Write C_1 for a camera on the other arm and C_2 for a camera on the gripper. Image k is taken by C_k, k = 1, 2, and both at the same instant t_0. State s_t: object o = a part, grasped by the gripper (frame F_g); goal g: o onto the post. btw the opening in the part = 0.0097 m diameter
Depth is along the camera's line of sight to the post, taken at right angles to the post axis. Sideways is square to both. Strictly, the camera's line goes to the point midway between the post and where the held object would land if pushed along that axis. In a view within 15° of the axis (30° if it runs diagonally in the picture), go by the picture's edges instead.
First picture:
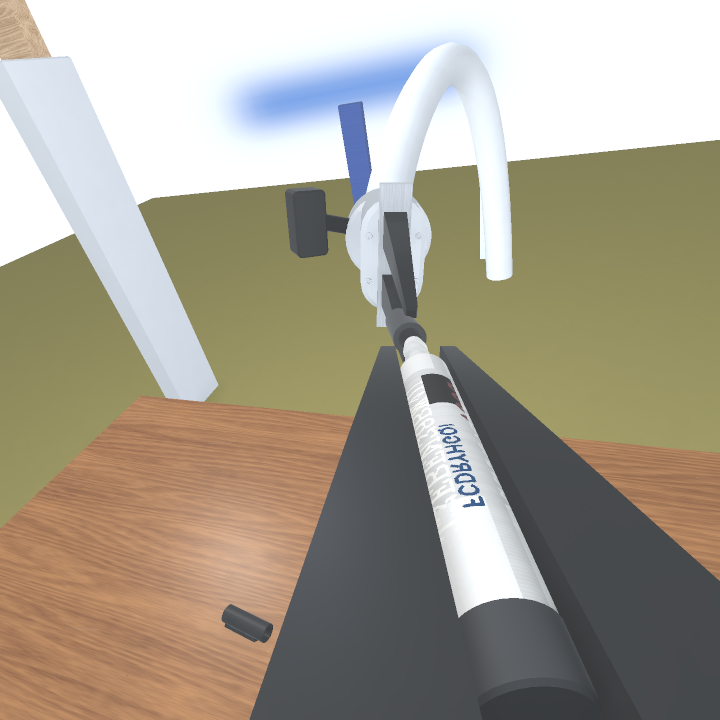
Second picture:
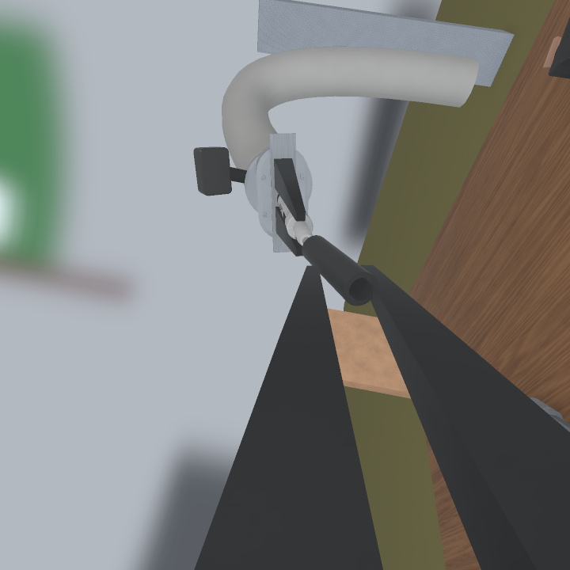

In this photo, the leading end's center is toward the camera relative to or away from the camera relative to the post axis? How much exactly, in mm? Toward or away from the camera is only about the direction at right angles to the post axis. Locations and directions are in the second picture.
1 mm away
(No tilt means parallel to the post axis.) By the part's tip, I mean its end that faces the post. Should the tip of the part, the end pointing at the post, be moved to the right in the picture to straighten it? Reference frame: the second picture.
Yes
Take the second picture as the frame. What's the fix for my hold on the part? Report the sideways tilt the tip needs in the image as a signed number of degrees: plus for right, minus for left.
9.3°
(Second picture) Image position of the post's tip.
(306, 240)
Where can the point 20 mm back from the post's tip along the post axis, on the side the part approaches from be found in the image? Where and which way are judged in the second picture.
(312, 252)
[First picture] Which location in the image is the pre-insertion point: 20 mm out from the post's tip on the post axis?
(408, 327)
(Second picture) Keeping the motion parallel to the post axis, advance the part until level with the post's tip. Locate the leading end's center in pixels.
(310, 241)
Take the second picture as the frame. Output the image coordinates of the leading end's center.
(314, 248)
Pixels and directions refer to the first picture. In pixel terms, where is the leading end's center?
(410, 339)
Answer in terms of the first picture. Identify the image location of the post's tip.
(413, 344)
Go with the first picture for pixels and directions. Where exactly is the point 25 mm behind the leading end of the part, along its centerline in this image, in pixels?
(403, 329)
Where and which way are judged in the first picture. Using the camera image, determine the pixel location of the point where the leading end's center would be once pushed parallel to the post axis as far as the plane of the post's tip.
(413, 350)
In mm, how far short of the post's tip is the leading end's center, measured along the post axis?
13 mm
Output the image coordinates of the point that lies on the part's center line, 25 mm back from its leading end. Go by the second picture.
(333, 264)
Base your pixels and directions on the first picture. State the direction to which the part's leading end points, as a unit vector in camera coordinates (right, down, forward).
[0.01, 0.23, -0.97]
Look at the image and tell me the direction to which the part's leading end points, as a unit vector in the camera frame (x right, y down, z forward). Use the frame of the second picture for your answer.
[-0.26, -0.40, 0.88]
